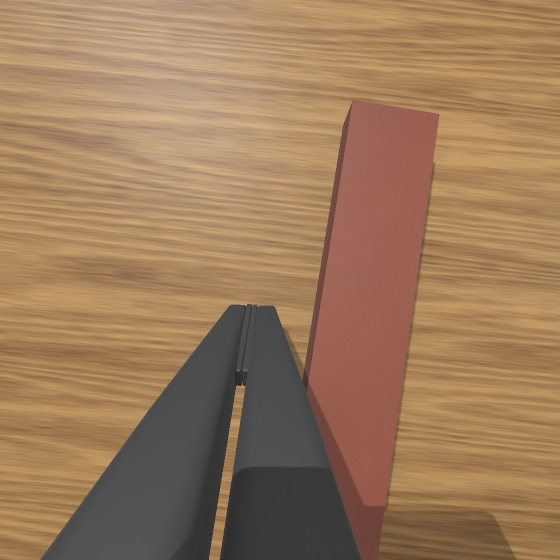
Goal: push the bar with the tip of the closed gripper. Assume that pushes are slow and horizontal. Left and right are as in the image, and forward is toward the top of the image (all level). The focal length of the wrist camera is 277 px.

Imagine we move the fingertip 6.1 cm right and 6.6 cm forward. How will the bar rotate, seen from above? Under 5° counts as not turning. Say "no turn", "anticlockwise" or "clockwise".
clockwise
